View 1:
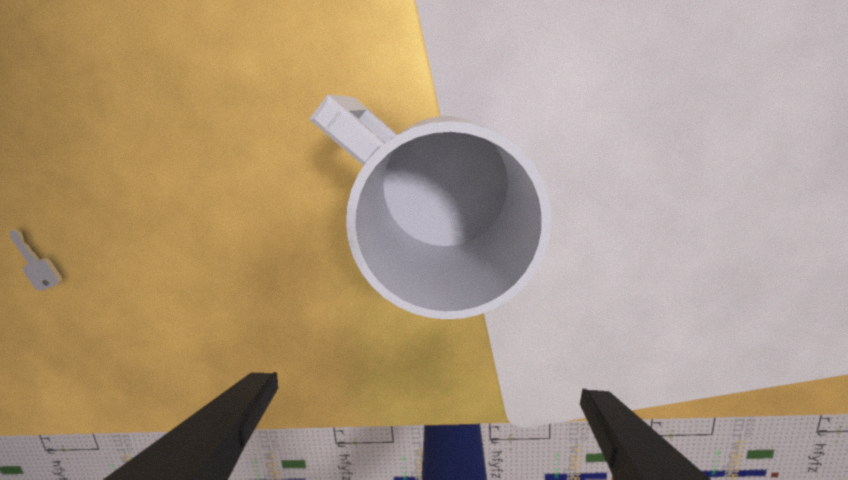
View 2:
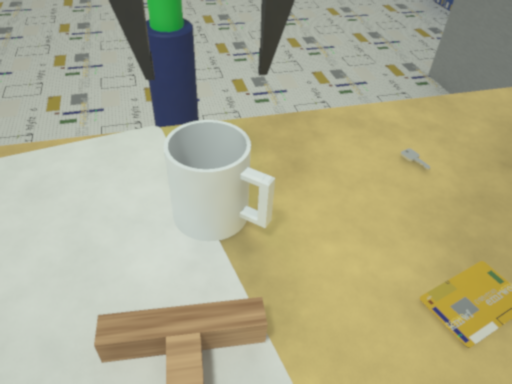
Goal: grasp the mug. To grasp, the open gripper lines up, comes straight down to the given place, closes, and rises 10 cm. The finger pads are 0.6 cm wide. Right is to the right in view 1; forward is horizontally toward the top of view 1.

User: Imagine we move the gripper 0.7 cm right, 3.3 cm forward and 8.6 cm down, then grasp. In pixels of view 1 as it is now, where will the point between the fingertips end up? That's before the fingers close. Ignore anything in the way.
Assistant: (448, 212)

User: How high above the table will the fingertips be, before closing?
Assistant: 4.7 cm

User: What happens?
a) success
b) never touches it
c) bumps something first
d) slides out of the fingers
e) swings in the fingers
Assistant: a
